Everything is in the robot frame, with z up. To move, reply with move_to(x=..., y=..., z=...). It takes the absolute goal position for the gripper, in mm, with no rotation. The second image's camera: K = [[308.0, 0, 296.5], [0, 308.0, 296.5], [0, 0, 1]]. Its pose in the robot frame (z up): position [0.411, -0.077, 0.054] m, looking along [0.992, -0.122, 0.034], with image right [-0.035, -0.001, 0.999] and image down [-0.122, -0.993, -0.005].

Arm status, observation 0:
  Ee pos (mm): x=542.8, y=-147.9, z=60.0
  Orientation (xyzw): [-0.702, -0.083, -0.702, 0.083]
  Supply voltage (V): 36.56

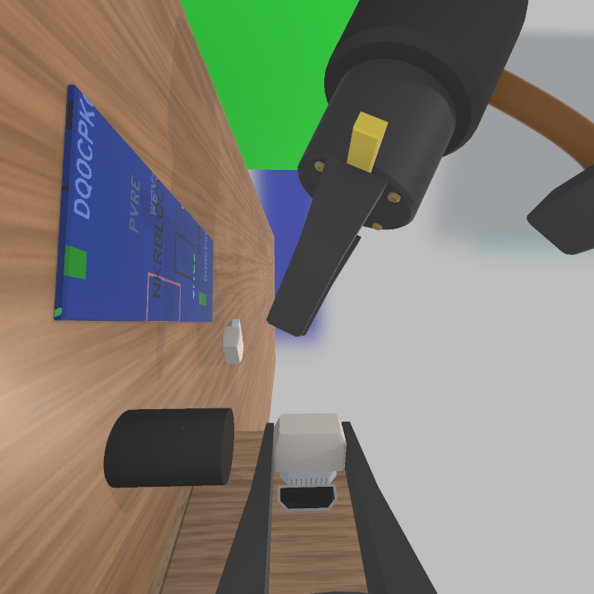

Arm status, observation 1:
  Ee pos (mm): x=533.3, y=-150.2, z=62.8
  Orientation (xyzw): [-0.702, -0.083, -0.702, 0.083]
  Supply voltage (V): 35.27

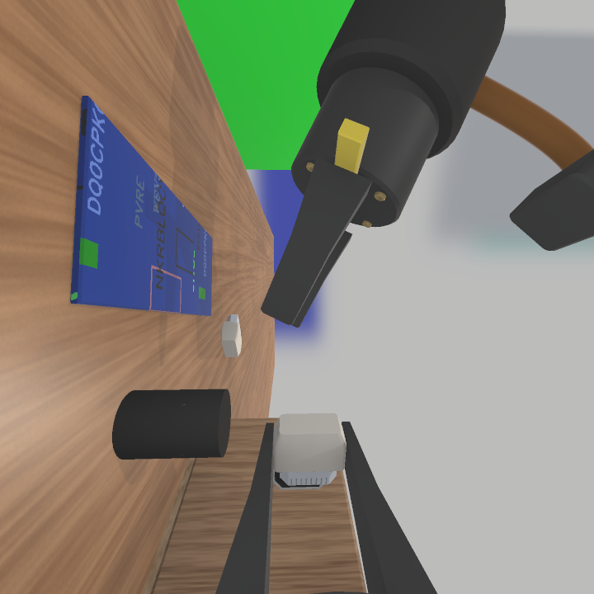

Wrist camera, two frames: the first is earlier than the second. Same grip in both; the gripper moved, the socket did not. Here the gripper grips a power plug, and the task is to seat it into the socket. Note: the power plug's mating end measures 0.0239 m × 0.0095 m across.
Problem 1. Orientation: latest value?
[-0.702, -0.083, -0.702, 0.083]
